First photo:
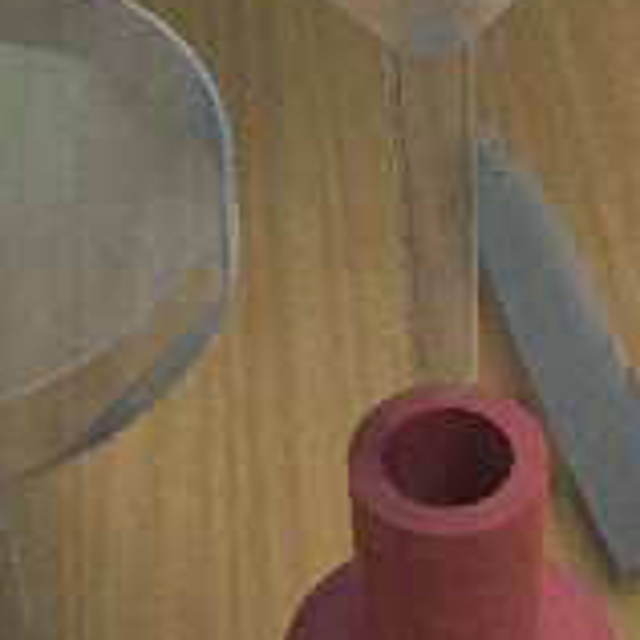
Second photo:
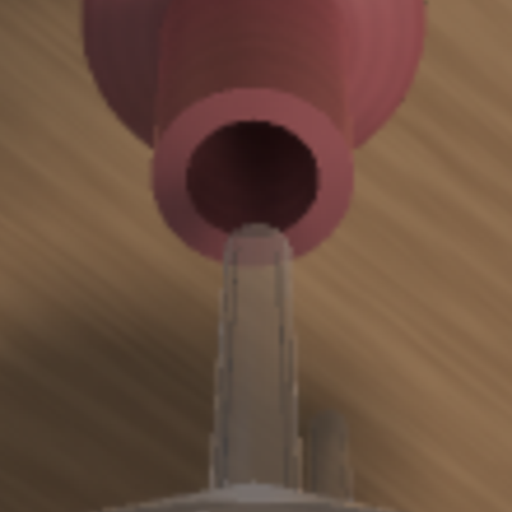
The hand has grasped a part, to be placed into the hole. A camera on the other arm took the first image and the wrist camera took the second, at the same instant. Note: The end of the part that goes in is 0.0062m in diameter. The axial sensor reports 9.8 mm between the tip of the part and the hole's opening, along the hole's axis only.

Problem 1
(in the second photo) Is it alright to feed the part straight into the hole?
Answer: Yes. It's lined up and straight, so push it straight in.
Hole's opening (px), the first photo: (447, 457)
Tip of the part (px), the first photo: (444, 375)
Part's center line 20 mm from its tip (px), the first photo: (435, 168)
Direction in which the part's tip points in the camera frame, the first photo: [0.04, 0.53, 0.85]
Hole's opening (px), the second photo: (252, 180)
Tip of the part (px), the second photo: (257, 252)
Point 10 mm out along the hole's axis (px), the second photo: (252, 246)
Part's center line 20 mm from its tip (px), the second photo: (256, 411)
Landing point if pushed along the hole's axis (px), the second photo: (257, 187)
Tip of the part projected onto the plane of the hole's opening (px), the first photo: (446, 464)
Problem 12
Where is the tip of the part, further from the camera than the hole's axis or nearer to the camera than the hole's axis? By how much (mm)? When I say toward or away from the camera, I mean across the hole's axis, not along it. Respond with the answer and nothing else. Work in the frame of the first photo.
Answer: 0.8 mm nearer
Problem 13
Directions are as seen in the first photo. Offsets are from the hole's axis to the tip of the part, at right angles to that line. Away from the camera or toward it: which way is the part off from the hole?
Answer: toward
